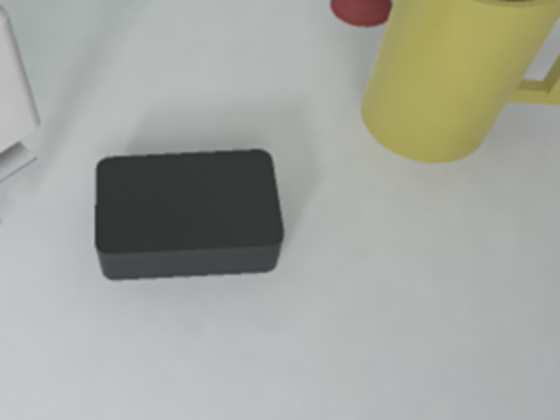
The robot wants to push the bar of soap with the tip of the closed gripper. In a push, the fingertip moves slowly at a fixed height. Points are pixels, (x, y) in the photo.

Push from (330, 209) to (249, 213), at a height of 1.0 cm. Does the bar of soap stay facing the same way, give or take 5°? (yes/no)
yes

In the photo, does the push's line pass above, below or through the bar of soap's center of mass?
Through it

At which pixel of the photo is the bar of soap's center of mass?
(186, 214)

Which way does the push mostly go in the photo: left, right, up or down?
left
